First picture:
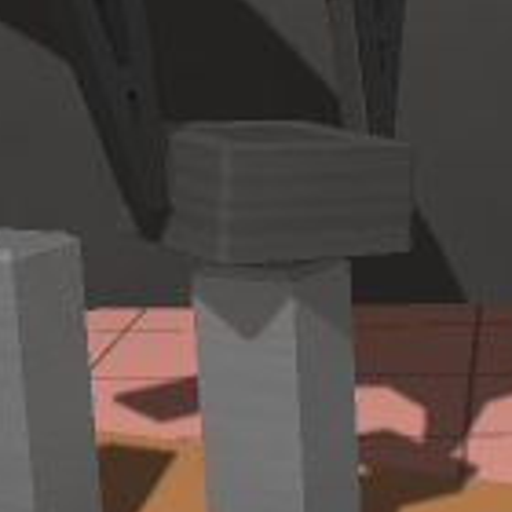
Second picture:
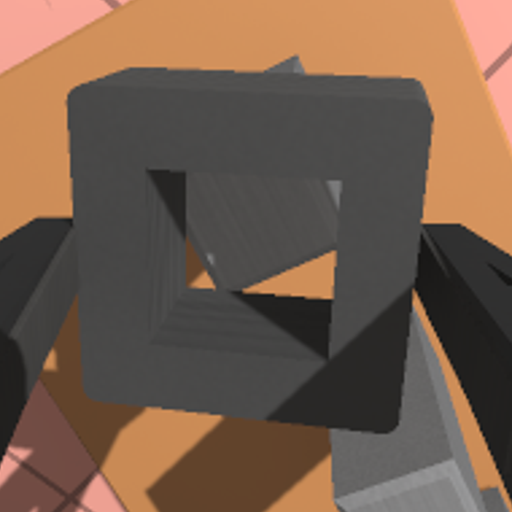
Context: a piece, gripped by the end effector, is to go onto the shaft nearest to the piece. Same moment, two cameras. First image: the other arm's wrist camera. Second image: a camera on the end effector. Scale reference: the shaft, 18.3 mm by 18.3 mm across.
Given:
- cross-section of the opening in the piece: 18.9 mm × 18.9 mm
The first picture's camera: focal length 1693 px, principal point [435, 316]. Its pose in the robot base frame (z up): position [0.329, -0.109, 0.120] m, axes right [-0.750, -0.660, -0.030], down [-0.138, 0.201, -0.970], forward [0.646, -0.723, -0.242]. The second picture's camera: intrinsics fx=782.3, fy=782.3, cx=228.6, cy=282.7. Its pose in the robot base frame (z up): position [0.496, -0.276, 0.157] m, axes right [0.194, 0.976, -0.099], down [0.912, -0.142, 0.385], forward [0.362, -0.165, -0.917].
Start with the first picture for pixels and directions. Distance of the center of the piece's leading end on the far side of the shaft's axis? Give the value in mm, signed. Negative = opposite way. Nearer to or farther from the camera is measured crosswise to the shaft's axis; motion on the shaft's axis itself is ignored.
-1.1

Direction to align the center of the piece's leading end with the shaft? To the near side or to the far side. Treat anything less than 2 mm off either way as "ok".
ok

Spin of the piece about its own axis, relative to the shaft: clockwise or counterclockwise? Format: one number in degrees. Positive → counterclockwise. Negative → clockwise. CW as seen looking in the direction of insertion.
-28

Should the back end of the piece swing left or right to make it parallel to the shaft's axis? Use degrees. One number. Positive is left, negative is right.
5

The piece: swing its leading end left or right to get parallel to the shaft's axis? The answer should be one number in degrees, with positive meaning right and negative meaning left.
5

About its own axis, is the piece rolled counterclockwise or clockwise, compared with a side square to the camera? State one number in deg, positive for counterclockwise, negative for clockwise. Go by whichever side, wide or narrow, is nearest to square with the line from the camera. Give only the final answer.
31
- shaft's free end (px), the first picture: [271, 258]
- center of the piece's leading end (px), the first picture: [262, 241]
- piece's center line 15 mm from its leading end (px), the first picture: [265, 146]
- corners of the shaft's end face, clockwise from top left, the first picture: [203, 265], [254, 246], [336, 252], [288, 272]
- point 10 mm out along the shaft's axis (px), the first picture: [267, 196]
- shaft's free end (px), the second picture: [251, 214]
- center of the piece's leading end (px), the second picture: [263, 219]
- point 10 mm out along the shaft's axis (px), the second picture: [245, 241]
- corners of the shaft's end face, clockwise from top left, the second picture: [168, 185], [280, 131], [335, 242], [225, 290]
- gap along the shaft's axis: 3.1 mm
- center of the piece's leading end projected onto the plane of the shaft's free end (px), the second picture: [264, 212]
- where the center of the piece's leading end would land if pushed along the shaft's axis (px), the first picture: [263, 260]

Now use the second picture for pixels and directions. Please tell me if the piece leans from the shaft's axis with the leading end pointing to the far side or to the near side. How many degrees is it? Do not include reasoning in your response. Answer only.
0°

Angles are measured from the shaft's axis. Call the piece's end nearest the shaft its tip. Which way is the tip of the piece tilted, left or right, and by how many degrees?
Right, 5 degrees

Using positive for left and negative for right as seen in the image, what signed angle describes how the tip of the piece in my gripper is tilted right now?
-5°
